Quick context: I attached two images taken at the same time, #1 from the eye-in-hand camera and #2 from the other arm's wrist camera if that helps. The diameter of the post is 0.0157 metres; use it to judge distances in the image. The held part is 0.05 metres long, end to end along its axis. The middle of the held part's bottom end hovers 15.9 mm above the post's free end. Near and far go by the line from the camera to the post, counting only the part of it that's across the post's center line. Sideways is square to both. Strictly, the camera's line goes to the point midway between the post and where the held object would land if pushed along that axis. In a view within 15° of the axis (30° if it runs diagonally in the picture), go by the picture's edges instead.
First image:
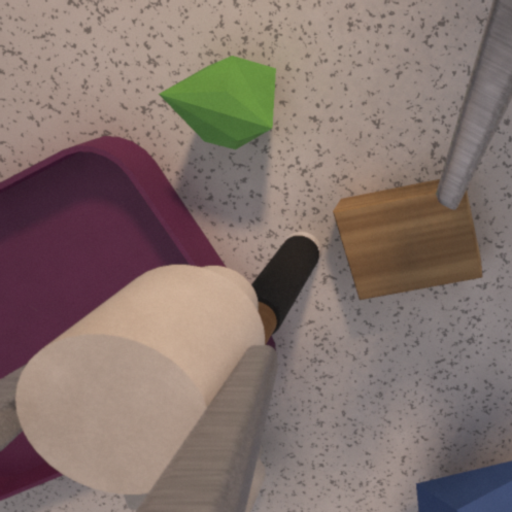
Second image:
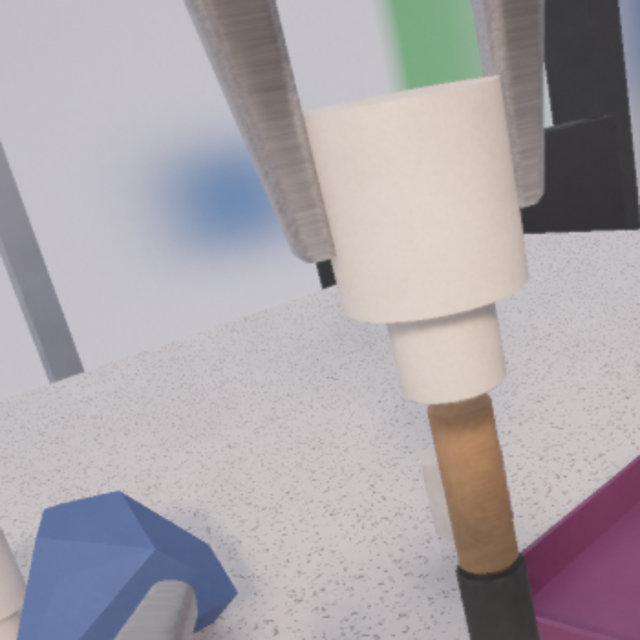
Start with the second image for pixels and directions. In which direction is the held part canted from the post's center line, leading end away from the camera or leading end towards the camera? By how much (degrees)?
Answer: Away, 3°
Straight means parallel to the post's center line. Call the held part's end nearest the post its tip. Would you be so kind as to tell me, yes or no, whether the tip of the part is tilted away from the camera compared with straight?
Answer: Yes
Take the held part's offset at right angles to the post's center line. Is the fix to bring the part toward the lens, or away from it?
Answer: Away from the lens, 40.8 mm.
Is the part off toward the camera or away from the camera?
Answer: toward the camera
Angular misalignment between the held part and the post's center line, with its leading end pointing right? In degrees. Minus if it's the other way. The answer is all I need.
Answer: 0
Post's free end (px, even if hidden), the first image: [208, 388]
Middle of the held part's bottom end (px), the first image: [219, 301]
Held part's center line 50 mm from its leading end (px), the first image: [115, 417]
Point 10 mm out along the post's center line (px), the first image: [195, 408]
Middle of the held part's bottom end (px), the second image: [454, 382]
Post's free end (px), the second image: [457, 395]
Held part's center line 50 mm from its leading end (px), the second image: [398, 97]
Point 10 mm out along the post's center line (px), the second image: [449, 355]
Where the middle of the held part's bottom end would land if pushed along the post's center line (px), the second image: [469, 460]
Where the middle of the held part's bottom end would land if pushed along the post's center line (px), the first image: [240, 276]
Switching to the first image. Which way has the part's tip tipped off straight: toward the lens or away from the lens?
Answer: Away from the lens, by 3°.
